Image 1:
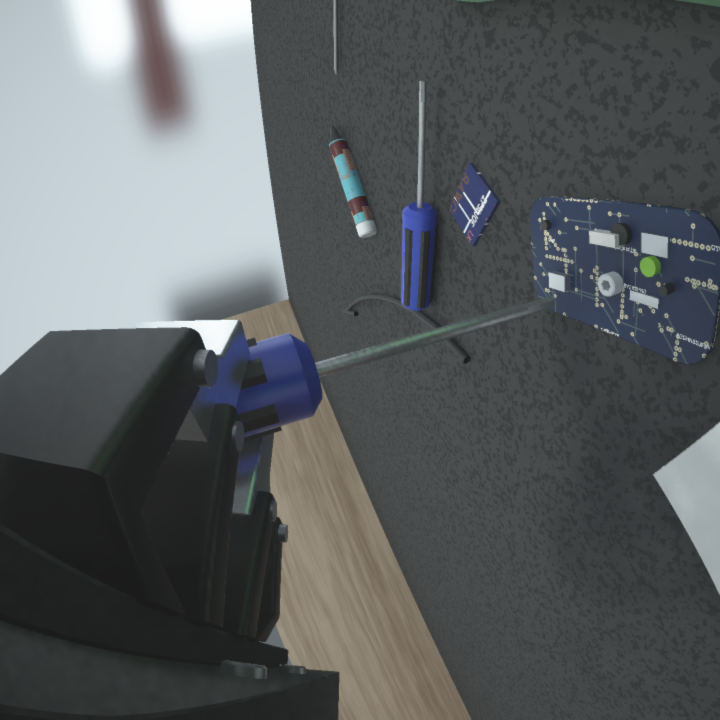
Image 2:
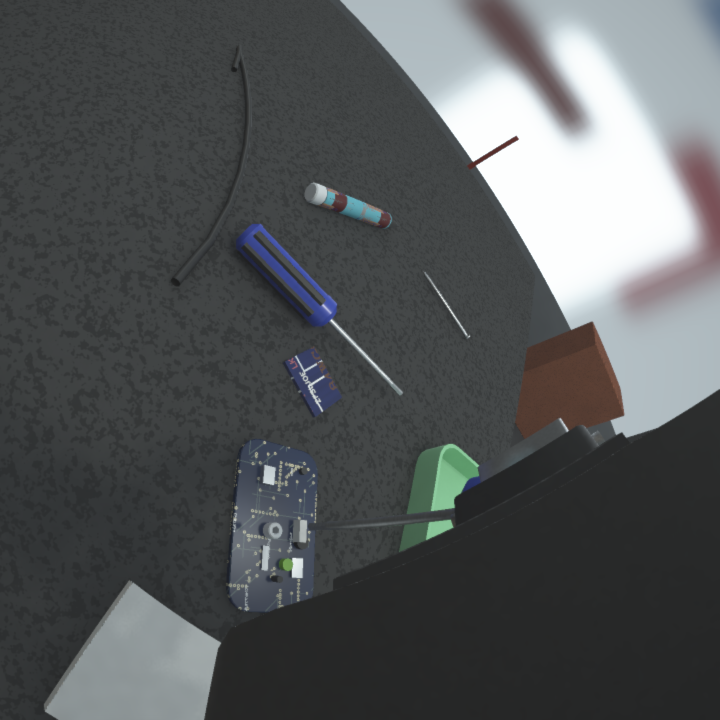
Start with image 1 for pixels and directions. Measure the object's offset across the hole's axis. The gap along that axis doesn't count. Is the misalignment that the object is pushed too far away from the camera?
Yes

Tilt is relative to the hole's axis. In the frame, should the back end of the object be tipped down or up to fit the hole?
down
